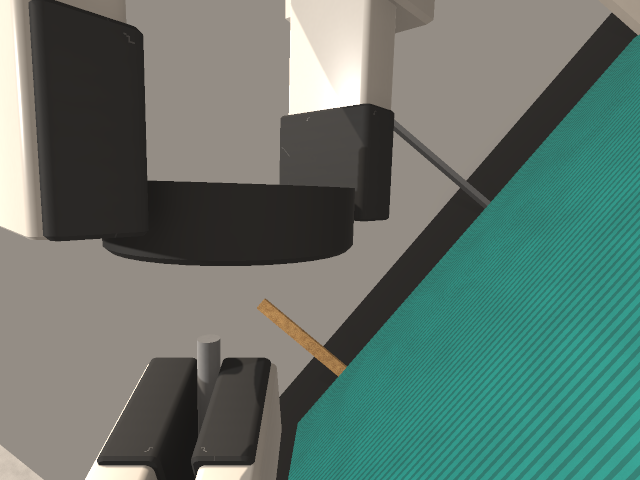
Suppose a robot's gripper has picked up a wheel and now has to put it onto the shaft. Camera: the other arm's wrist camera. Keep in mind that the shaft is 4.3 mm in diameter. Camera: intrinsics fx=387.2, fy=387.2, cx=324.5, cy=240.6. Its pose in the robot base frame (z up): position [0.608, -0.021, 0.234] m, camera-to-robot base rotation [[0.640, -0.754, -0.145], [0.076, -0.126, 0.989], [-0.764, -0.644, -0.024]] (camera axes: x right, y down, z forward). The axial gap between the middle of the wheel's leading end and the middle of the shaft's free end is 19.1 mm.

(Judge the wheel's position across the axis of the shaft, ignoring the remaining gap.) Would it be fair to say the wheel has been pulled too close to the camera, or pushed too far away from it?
pulled

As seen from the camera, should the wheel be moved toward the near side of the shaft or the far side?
far

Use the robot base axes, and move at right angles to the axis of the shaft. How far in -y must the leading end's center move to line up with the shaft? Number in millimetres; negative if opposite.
-5.2

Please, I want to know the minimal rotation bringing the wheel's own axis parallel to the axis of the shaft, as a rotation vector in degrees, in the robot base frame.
[0, 0, 0]

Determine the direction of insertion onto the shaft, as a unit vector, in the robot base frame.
[-0.79, 0.00, -0.62]

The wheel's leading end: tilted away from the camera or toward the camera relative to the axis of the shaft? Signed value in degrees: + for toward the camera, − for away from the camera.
0
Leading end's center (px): (236, 244)
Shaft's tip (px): (208, 338)
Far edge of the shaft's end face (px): (209, 334)
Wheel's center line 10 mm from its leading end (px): (236, 184)
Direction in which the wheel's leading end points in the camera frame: [-0.03, 0.99, 0.13]
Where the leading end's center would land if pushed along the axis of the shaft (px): (236, 352)
